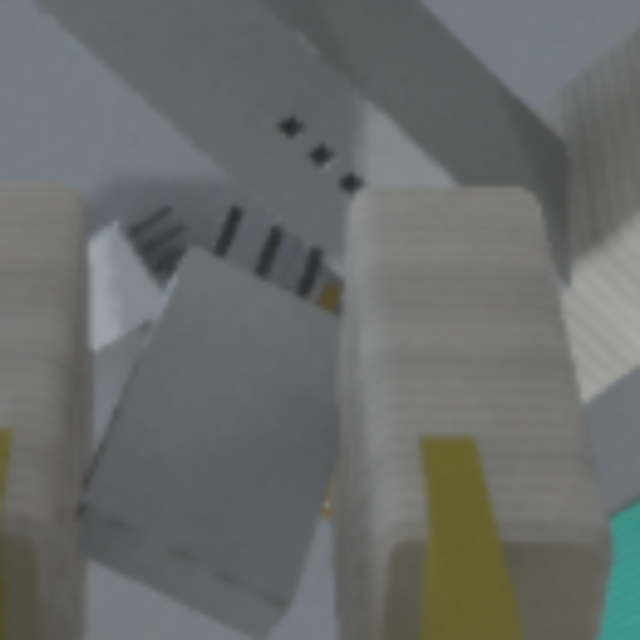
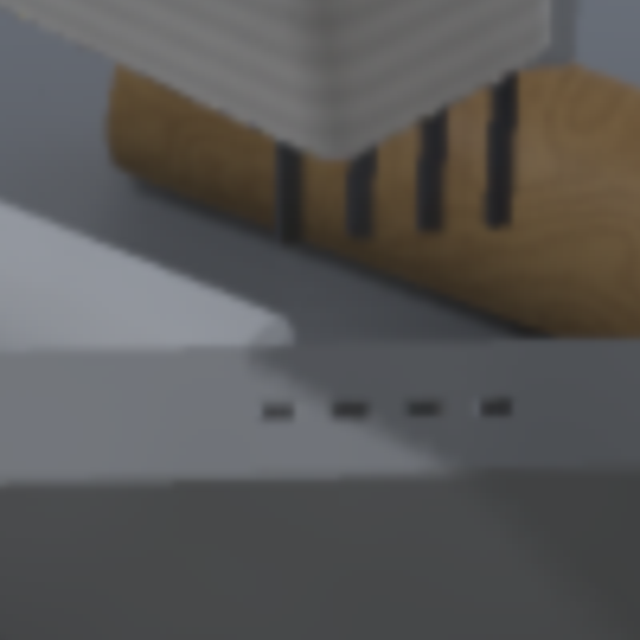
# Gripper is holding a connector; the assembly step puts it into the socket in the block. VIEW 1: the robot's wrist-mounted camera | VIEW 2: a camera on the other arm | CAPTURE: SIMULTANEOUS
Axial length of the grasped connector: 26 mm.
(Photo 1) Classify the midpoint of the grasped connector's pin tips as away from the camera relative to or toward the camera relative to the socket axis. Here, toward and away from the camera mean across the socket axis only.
away
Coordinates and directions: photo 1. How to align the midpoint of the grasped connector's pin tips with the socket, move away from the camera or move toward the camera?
toward
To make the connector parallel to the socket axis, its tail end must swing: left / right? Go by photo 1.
right
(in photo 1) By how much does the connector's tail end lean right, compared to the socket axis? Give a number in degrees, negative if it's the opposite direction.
-7.8
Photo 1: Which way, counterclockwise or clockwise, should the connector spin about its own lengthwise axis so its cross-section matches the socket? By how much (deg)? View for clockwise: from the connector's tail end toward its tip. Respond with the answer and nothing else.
clockwise, 20.9 deg
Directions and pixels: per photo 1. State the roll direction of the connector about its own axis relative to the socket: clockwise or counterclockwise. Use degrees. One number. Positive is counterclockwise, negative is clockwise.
+20.9
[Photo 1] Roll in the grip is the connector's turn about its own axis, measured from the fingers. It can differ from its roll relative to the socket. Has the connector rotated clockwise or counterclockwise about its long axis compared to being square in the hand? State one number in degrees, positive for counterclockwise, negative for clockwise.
-22.2
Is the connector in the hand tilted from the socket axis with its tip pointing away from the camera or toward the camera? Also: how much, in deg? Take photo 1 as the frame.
toward, 4.3 deg
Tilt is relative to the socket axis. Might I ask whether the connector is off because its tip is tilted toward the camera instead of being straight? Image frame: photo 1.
Yes
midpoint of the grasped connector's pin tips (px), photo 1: (295, 242)
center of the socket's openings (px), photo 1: (337, 170)
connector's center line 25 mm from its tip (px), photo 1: (178, 560)
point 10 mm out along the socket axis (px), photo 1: (324, 272)
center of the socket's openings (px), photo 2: (386, 407)
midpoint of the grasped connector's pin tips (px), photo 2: (394, 233)
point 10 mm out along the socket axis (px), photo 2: (377, 136)
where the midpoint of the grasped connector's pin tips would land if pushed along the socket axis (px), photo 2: (399, 376)
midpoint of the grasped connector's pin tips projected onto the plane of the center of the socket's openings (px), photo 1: (304, 188)
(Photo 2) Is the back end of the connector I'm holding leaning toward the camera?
No.
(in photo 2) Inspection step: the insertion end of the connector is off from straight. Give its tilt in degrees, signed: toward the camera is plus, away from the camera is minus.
8.2°
